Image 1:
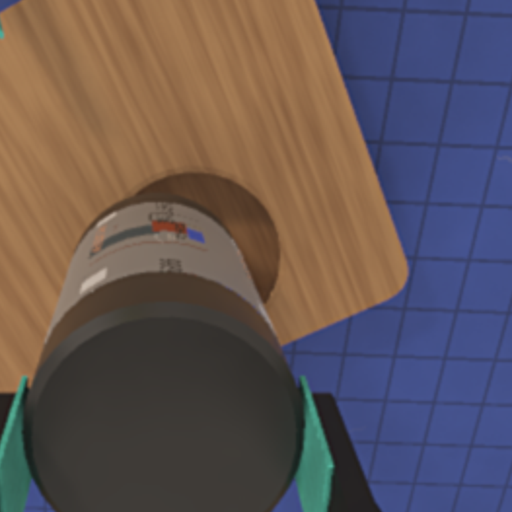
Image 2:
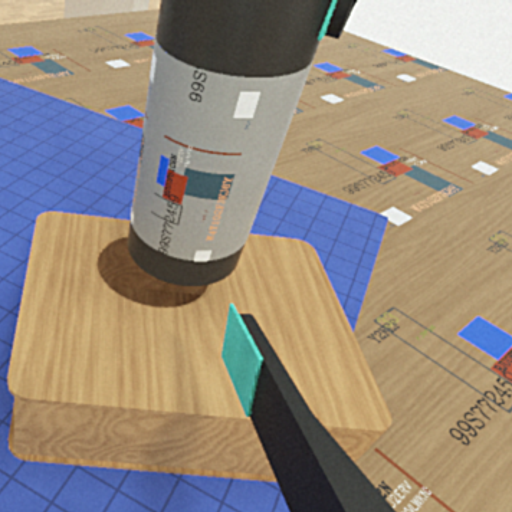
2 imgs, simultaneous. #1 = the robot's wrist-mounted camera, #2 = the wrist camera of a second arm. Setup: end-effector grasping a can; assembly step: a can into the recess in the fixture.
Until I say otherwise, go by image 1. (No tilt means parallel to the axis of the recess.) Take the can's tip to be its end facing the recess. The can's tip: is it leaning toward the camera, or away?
away
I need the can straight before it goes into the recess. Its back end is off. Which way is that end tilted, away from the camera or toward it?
Toward the camera.
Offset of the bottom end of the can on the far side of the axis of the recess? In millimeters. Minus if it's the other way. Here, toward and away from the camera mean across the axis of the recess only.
-0.5
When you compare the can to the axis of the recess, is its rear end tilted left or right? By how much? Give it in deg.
right, 1°
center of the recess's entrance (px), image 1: (192, 263)
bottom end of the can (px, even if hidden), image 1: (156, 280)
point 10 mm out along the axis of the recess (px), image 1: (193, 274)
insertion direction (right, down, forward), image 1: [0.00, -0.53, 0.85]
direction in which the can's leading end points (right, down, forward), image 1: [-0.02, -0.45, 0.89]
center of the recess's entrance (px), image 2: (153, 267)
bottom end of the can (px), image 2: (182, 250)
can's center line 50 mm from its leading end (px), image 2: (206, 150)
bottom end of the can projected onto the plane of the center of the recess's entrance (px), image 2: (174, 275)
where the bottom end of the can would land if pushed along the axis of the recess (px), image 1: (157, 263)
